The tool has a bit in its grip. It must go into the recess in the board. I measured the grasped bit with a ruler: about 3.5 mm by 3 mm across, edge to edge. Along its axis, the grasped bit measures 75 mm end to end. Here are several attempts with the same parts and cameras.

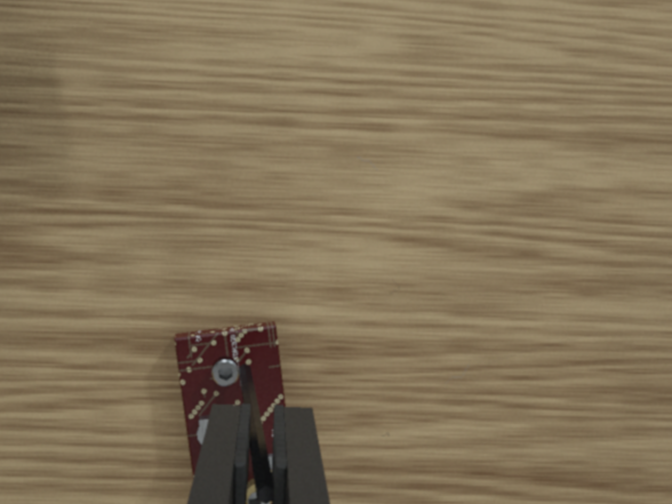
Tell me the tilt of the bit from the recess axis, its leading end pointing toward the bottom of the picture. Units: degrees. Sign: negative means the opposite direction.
-1.8
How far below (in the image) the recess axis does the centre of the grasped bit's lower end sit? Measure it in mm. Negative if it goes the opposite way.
-1.0
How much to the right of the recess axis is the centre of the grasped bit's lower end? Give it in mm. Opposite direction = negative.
5.0

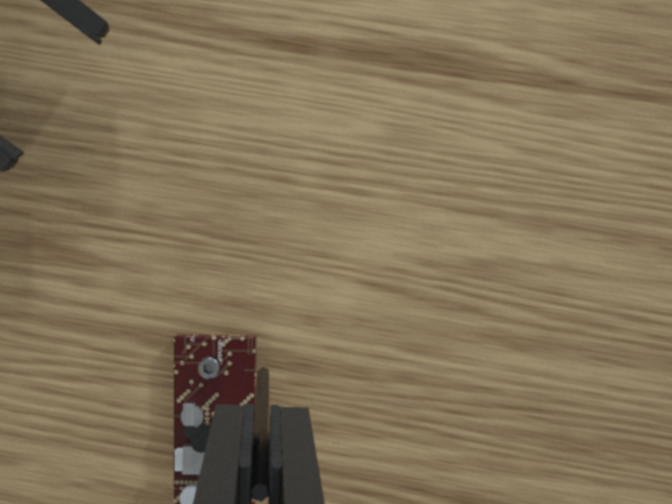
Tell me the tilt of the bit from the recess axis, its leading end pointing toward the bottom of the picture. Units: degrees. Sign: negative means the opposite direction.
-5.9
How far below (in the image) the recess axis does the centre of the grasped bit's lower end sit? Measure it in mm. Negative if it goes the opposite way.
-6.5
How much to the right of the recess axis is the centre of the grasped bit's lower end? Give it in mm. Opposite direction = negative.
21.2
